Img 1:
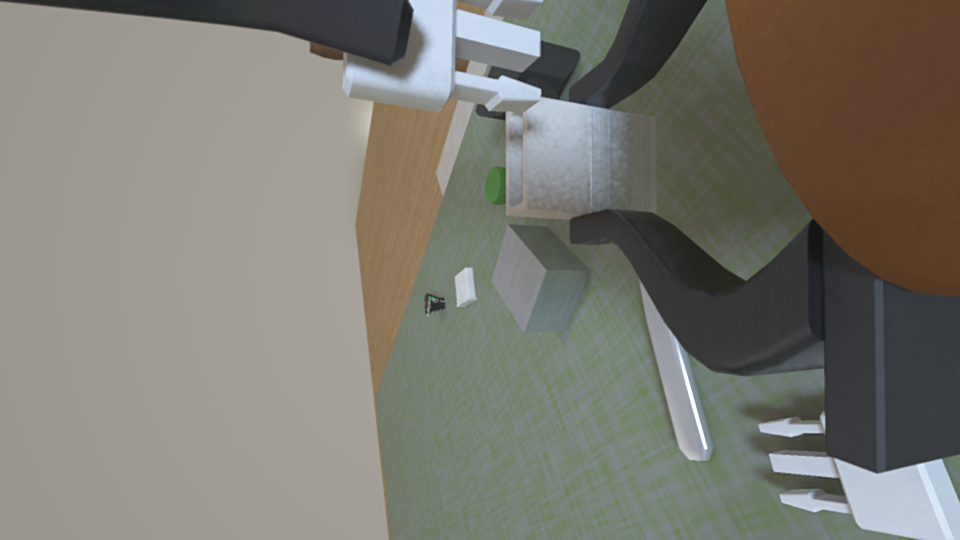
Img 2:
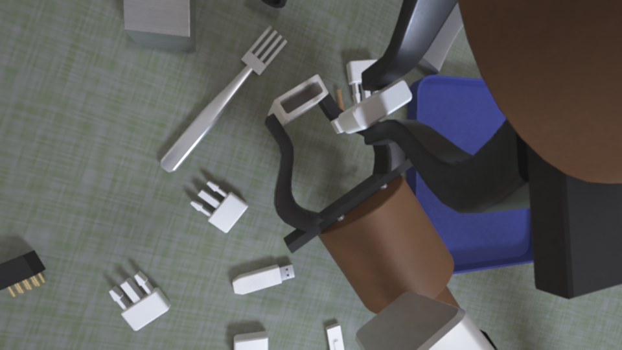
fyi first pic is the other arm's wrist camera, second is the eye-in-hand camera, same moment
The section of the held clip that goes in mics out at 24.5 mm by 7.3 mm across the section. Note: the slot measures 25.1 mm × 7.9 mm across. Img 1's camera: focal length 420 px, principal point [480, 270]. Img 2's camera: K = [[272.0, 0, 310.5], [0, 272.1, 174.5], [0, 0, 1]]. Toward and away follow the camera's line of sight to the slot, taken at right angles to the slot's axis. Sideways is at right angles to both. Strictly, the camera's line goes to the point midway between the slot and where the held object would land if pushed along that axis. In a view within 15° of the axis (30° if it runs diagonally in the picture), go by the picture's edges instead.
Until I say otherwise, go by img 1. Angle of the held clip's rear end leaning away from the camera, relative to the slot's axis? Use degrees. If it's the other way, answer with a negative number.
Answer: 0.0
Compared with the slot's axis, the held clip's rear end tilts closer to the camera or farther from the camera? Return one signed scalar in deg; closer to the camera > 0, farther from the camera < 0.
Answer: 0.0
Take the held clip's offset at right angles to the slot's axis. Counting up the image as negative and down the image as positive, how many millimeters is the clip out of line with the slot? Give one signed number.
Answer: -22.9 mm
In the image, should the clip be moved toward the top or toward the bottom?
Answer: Bottom
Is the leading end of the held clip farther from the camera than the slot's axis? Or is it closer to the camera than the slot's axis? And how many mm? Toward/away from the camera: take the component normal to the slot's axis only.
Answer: 15.9 mm closer
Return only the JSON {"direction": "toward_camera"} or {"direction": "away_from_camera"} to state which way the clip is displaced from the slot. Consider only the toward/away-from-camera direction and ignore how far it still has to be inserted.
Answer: {"direction": "toward_camera"}
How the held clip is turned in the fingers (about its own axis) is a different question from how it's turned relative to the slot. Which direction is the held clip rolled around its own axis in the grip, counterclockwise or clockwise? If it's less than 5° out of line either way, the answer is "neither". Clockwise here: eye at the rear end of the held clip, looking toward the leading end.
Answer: counterclockwise
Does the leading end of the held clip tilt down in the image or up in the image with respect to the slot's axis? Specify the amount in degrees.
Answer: 1.0° down
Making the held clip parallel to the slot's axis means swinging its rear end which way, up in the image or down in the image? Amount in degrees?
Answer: 1.0° down
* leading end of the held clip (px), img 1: [532, 53]
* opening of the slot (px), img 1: [515, 157]
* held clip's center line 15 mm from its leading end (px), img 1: [464, 36]
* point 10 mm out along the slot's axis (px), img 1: [480, 153]
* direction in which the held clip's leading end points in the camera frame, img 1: [0.92, 0.02, 0.38]
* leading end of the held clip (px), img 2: [349, 117]
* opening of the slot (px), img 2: [301, 96]
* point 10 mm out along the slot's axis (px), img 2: [305, 92]
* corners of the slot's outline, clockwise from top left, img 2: [279, 101], [316, 79], [324, 91], [287, 114]
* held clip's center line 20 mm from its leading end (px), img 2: [366, 110]
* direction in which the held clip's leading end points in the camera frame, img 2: [-0.25, -0.03, 0.97]
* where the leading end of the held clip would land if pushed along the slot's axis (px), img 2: [344, 120]
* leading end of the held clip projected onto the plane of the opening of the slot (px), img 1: [566, 60]
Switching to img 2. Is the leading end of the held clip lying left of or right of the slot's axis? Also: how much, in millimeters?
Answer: 25.1 mm right
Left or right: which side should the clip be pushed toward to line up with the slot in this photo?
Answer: left
